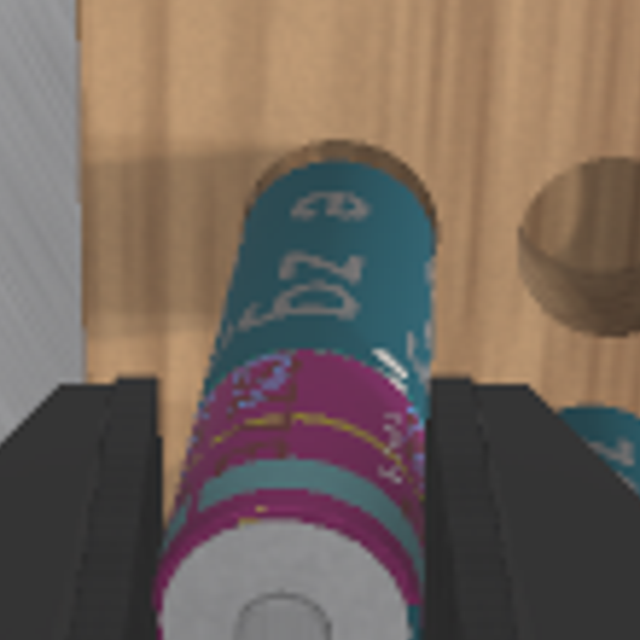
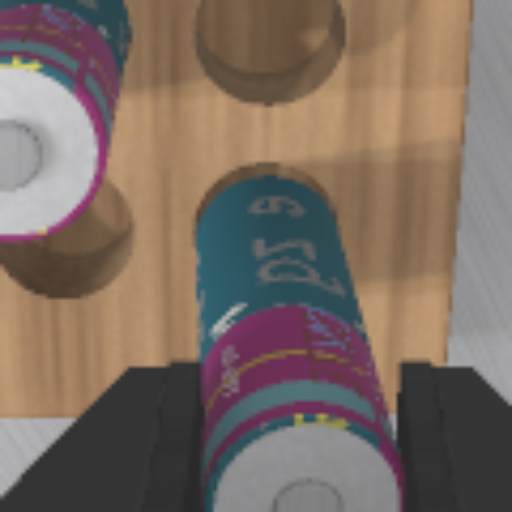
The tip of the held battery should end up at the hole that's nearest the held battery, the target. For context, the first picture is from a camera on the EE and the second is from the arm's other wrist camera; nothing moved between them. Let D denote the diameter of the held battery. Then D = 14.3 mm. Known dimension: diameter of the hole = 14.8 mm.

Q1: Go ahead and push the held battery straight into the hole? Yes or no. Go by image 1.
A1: Yes. It's lined up and straight, so push it straight in.
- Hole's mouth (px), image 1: [340, 232]
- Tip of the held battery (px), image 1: [338, 248]
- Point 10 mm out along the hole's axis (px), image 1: [333, 286]
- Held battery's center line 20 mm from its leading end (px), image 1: [321, 369]
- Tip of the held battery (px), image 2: [267, 241]
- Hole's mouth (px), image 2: [265, 231]
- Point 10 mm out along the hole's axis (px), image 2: [270, 268]
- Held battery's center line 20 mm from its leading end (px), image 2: [279, 325]
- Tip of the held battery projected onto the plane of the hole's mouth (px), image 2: [265, 230]
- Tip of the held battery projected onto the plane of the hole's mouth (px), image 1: [340, 232]
